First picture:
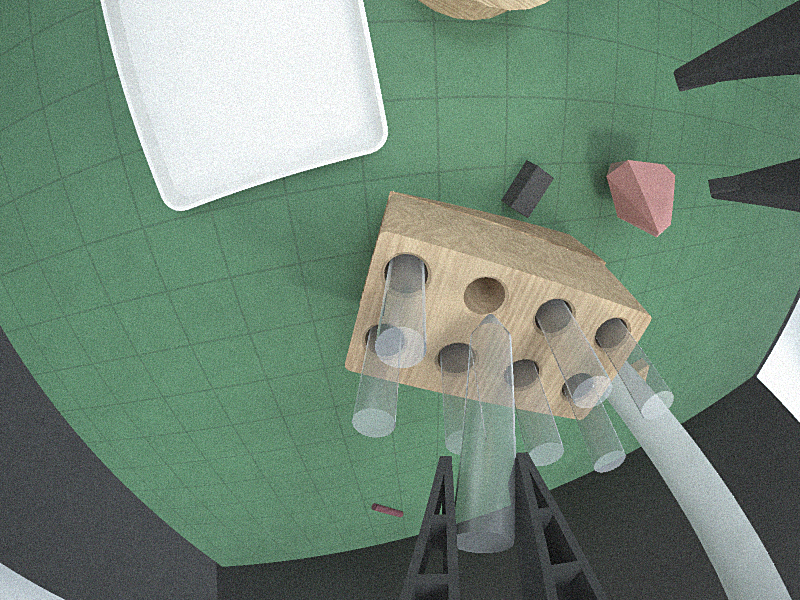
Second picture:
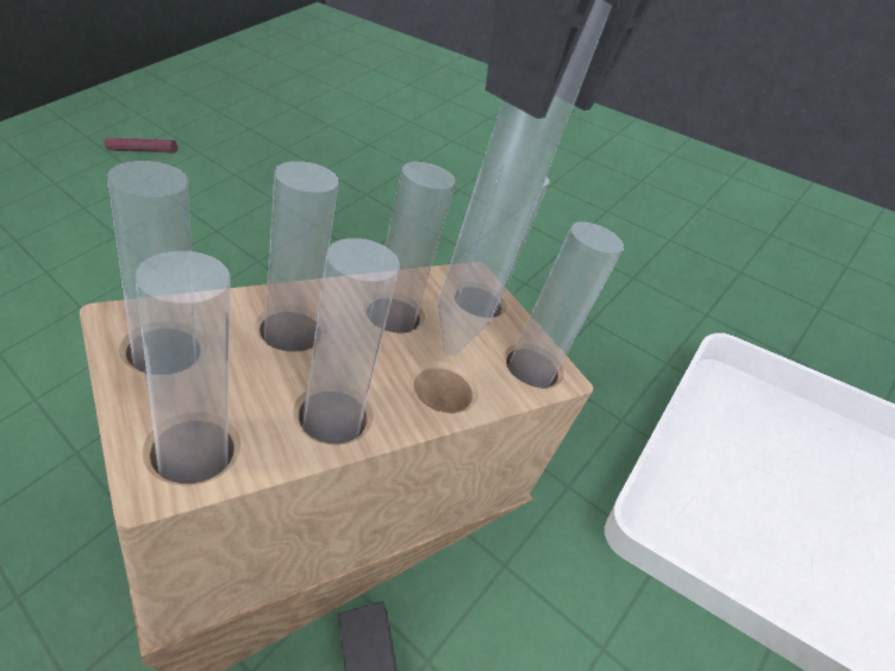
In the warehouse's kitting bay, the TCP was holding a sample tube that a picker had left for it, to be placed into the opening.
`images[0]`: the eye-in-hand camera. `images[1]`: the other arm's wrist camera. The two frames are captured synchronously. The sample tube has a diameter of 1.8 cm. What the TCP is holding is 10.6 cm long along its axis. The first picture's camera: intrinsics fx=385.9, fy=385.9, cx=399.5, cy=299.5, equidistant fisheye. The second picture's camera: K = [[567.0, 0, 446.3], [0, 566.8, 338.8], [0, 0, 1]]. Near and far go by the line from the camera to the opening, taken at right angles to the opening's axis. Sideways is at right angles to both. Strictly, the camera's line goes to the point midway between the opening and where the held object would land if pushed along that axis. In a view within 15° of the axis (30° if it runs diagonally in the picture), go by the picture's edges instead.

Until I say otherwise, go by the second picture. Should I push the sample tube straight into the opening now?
Not yet. Tilt the sample tube's tail end 10 deg closer to the camera, pivoting on its tip. Shift the sample tube 2.2 mm right. Then guide it straight in.
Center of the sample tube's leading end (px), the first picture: (490, 317)
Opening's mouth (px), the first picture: (485, 297)
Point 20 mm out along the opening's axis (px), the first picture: (491, 319)
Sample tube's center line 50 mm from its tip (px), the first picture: (489, 398)
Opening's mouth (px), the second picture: (444, 386)
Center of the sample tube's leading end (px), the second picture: (450, 351)
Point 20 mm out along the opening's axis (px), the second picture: (459, 344)
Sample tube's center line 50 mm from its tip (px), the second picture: (499, 211)
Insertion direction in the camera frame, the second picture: [-0.25, 0.73, 0.63]
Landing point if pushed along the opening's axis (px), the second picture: (439, 383)
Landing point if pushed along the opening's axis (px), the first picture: (485, 301)
